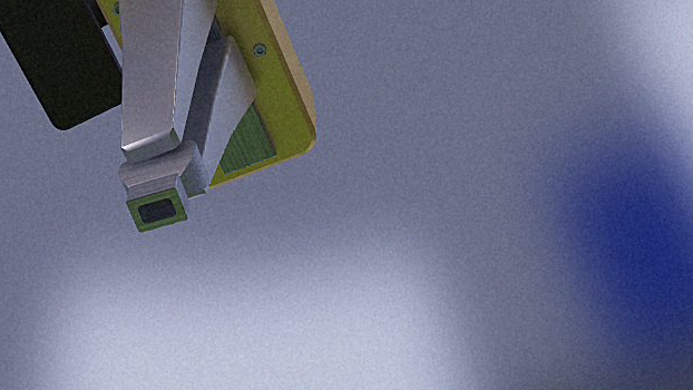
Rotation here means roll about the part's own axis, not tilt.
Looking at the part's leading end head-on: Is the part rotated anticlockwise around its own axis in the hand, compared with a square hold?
no
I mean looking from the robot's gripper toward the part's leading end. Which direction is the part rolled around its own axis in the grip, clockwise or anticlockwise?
anticlockwise
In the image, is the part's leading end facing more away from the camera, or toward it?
toward
